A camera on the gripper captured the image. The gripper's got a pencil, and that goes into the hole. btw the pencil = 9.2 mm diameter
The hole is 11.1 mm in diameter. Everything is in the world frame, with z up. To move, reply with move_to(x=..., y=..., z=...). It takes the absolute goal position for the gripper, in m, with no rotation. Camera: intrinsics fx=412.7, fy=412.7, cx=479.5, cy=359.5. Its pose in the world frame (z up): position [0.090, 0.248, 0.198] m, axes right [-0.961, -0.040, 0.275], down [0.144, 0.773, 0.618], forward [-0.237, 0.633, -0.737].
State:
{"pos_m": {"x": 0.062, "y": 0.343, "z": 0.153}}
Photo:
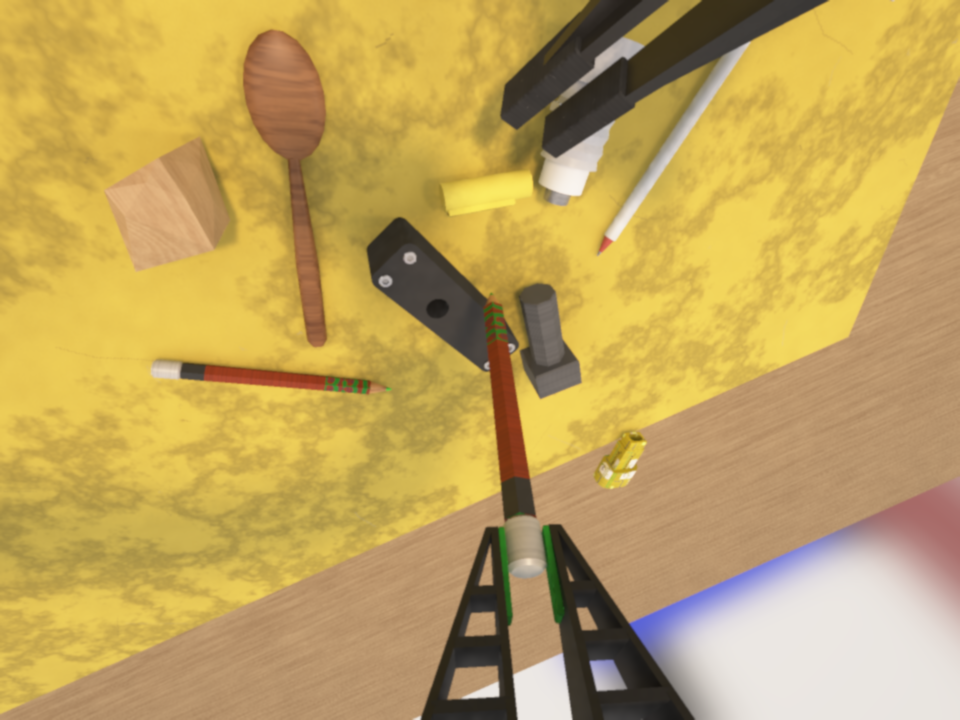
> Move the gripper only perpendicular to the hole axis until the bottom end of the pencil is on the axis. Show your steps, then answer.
Now at {"x": 0.062, "y": 0.343, "z": 0.153}
Move by {"x": 0.022, "y": 0.014, "z": 0.000}
x: 0.062 + 0.022 = 0.084
y: 0.343 + 0.014 = 0.357
z: 0.153 + 0.000 = 0.153
Answer: move_to(x=0.084, y=0.357, z=0.153)
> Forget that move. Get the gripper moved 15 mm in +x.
move_to(x=0.077, y=0.343, z=0.153)
